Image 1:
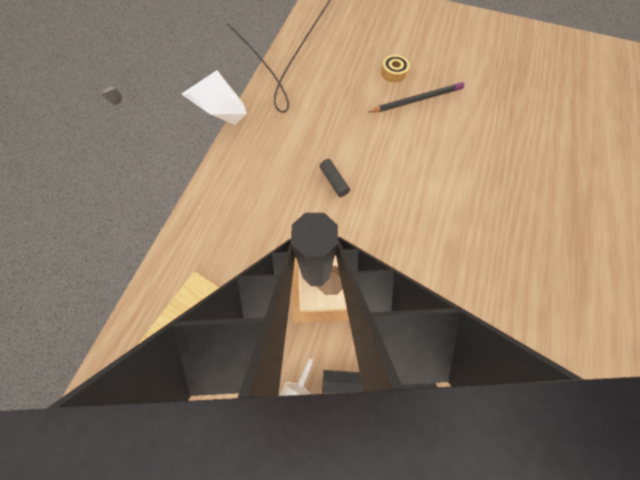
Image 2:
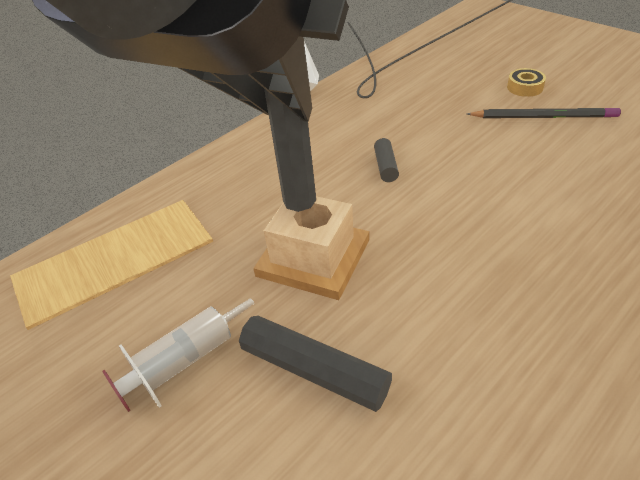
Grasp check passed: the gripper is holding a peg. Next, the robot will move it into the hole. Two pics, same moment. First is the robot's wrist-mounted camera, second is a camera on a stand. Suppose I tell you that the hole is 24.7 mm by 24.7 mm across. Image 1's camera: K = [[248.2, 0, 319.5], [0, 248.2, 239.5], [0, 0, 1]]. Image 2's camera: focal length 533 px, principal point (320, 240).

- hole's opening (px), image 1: (330, 280)
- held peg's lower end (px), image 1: (316, 272)
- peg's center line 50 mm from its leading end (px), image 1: (315, 257)
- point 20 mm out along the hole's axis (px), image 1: (331, 275)
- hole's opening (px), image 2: (312, 215)
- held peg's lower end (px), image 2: (299, 200)
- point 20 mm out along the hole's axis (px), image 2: (310, 193)
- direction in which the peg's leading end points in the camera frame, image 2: [0.08, 0.71, 0.70]
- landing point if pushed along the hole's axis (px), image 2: (300, 207)
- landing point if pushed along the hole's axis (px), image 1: (316, 274)
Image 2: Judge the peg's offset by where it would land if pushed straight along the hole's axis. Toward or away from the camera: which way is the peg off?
Away from the camera
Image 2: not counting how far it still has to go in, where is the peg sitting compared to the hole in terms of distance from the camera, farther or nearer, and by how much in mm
farther, 10 mm
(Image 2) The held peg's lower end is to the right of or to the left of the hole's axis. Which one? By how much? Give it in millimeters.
left, 8 mm
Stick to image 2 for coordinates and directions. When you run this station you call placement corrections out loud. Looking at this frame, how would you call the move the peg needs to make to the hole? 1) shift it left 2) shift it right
2
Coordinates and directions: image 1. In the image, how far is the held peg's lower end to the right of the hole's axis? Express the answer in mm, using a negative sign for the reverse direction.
-12
